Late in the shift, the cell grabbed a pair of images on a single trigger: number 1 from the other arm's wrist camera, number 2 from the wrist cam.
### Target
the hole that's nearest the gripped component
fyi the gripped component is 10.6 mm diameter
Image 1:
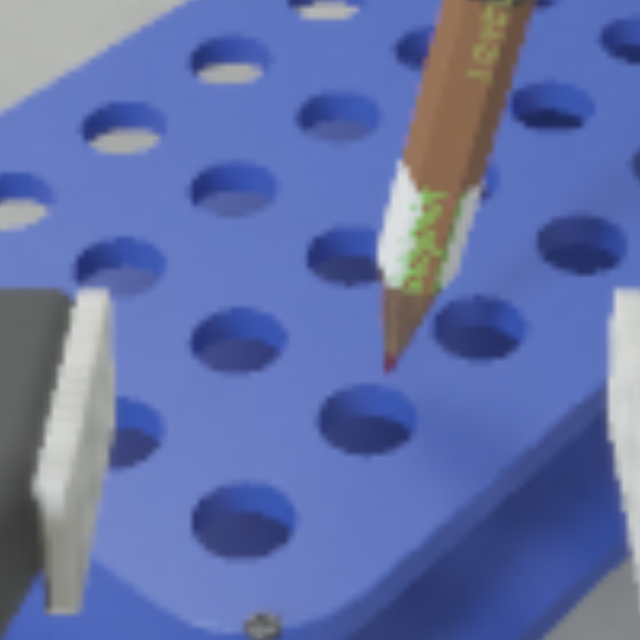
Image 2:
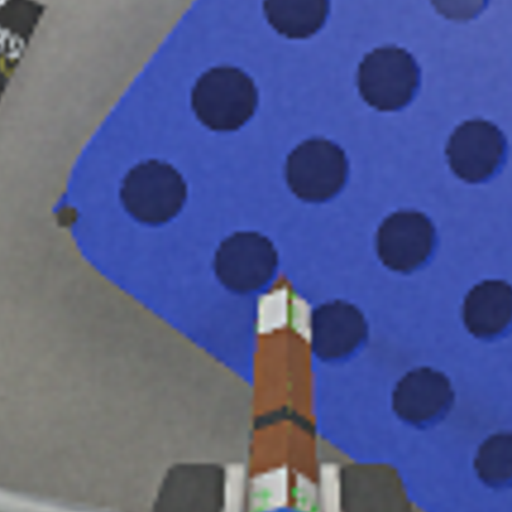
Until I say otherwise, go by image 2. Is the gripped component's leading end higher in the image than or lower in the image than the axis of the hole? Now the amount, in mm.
lower, 2 mm
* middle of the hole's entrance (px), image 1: (367, 419)
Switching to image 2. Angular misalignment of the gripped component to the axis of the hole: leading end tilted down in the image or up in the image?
up
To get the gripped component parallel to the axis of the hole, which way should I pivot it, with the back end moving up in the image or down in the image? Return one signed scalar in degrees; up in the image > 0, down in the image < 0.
11
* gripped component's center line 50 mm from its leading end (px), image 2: (282, 381)
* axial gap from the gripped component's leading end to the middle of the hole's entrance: 2 mm
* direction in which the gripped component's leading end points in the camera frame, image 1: [-0.17, 0.74, 0.65]
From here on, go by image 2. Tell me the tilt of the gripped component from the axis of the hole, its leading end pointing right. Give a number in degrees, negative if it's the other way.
5
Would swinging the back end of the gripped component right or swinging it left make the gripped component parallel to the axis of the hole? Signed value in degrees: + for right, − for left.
5
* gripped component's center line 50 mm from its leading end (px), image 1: (461, 101)
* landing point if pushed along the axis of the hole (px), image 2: (281, 274)
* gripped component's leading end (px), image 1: (387, 372)
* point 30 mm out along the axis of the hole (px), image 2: (254, 289)
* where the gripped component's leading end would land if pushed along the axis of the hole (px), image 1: (387, 382)
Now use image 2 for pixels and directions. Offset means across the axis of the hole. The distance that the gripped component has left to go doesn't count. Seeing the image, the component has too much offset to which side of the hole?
The right
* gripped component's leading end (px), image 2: (282, 276)
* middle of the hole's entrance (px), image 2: (246, 263)
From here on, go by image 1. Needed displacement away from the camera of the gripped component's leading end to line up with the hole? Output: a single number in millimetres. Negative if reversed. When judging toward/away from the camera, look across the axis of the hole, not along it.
-7
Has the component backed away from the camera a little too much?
Yes
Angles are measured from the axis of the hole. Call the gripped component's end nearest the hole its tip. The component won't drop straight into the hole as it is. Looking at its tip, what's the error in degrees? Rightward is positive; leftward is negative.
-11°
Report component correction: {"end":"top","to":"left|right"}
{"end":"top","to":"left"}
